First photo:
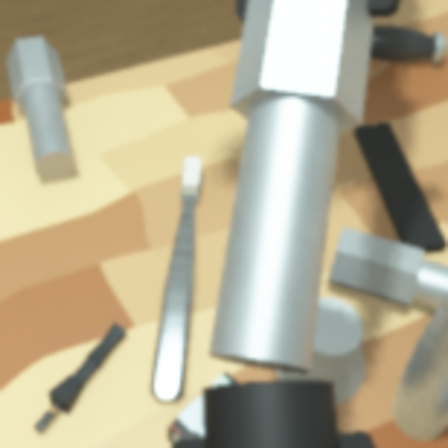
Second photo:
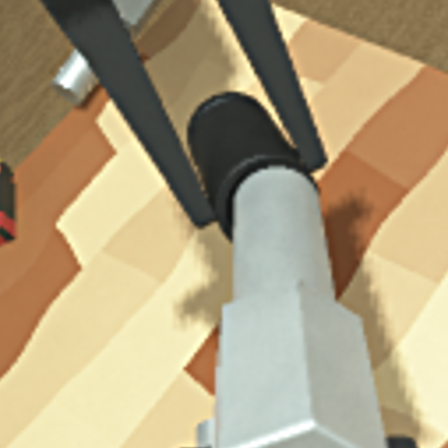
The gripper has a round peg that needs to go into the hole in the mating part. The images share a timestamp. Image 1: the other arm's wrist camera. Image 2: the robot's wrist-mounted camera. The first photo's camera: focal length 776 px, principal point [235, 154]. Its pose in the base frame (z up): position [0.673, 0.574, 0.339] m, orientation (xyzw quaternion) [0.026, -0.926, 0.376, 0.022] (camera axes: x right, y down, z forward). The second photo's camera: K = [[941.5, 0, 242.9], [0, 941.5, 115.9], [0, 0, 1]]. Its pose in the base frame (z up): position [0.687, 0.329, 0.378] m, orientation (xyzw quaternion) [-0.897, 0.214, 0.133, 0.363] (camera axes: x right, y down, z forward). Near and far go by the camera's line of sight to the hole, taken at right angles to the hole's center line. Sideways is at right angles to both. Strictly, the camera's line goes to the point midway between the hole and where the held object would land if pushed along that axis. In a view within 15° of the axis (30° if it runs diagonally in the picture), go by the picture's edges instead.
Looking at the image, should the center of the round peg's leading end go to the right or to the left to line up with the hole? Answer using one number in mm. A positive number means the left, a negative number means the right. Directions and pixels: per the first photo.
-1.8
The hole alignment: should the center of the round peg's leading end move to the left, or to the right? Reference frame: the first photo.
right
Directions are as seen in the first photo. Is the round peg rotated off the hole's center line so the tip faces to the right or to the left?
left
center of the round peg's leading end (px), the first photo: [258, 363]
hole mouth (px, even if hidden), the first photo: [268, 385]
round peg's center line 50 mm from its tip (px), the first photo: [289, 152]
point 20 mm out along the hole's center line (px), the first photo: [263, 294]
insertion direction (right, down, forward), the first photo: [0.04, 0.93, -0.35]
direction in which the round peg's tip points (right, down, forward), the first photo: [-0.16, 0.93, -0.34]
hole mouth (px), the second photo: [268, 205]
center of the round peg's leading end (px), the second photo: [276, 206]
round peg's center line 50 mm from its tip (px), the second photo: [285, 316]
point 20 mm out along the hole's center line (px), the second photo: [285, 237]
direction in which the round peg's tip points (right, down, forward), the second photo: [0.00, -0.39, 0.92]
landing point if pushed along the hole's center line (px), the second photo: [272, 199]
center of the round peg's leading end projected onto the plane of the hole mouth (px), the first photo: [259, 385]
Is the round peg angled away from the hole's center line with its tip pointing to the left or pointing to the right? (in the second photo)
right
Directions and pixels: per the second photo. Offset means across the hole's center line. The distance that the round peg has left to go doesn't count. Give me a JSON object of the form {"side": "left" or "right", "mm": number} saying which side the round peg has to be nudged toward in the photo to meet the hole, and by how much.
{"side": "left", "mm": 1.8}
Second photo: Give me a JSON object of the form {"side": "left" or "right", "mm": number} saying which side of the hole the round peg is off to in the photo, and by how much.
{"side": "right", "mm": 1.8}
